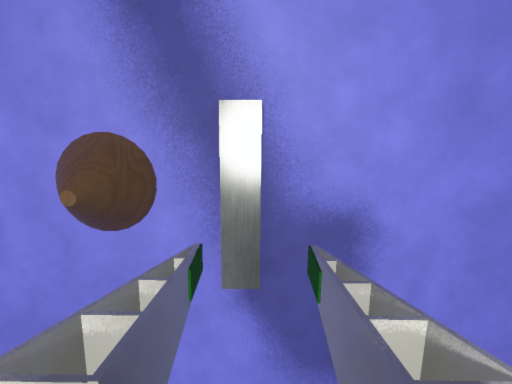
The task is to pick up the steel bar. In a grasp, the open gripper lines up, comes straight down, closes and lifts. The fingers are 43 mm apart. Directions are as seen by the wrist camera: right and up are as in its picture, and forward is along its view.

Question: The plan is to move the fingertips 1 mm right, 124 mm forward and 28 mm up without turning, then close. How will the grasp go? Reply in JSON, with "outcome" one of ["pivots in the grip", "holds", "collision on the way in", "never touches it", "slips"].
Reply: {"outcome": "collision on the way in"}

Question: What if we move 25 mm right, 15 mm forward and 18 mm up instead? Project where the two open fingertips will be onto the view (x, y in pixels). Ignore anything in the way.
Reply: (262, 211) and (356, 212)

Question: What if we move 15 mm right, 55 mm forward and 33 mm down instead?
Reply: (244, 296) and (319, 297)

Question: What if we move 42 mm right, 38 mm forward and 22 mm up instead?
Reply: (294, 201) and (376, 202)

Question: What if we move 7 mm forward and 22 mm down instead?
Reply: (205, 305) and (305, 306)
